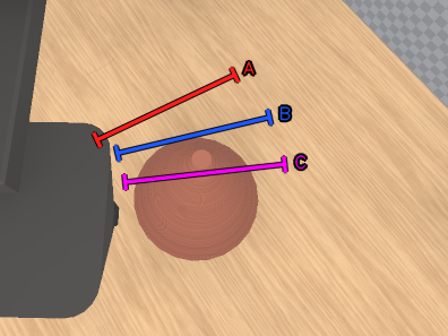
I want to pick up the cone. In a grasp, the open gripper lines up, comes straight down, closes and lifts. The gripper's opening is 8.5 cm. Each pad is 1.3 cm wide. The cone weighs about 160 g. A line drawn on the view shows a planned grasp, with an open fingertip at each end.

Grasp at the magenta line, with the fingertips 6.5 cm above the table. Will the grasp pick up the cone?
Yes
